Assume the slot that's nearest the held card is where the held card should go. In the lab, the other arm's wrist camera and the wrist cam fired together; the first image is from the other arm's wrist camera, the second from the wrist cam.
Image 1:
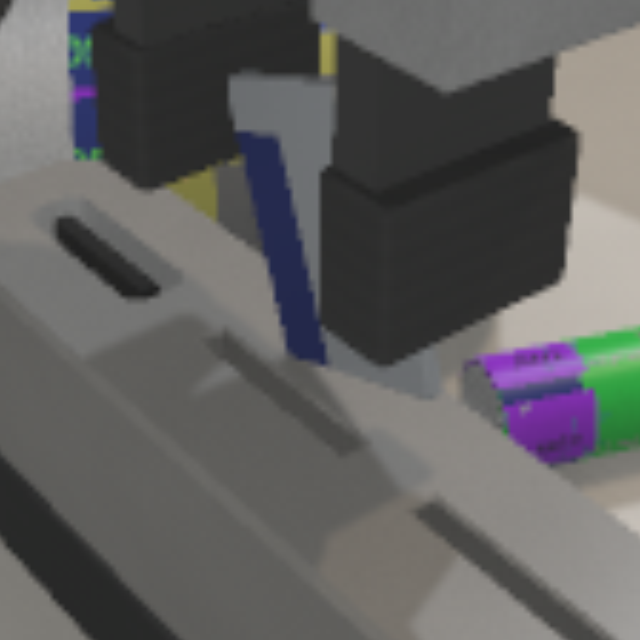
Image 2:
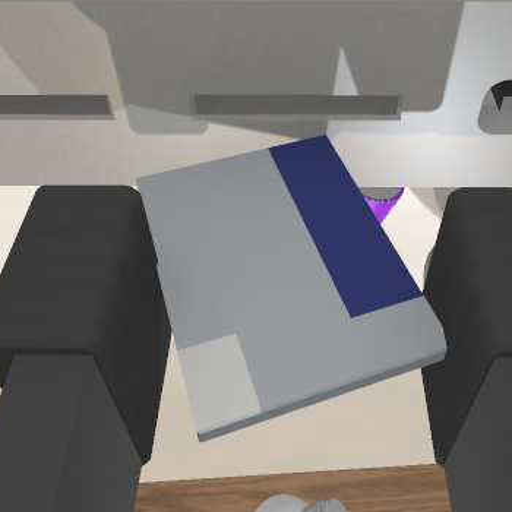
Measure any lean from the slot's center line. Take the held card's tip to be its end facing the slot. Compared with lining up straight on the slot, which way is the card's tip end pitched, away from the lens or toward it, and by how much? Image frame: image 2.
Away from the lens, 2°

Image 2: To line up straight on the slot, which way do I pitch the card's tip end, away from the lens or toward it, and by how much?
Toward the lens, 2°

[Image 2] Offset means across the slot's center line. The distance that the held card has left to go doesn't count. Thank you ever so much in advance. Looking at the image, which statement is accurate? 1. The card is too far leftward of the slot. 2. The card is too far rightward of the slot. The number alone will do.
1

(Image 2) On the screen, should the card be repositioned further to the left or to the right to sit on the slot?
It should be repositioned further to the right.

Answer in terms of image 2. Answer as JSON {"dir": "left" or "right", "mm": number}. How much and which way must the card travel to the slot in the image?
{"dir": "right", "mm": 7.2}

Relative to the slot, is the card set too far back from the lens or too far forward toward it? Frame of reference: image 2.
Too far back from the lens, 5.6 mm.

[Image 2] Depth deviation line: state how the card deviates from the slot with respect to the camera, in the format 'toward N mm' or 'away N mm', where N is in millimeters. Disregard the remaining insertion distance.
away 5.6 mm

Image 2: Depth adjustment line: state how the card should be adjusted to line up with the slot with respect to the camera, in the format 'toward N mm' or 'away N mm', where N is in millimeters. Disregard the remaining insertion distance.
toward 5.6 mm

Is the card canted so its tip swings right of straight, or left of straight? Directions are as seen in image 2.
Left

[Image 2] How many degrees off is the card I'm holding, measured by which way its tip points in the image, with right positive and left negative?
-20°

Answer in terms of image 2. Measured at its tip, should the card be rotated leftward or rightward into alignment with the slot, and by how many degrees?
Rightward, 20°
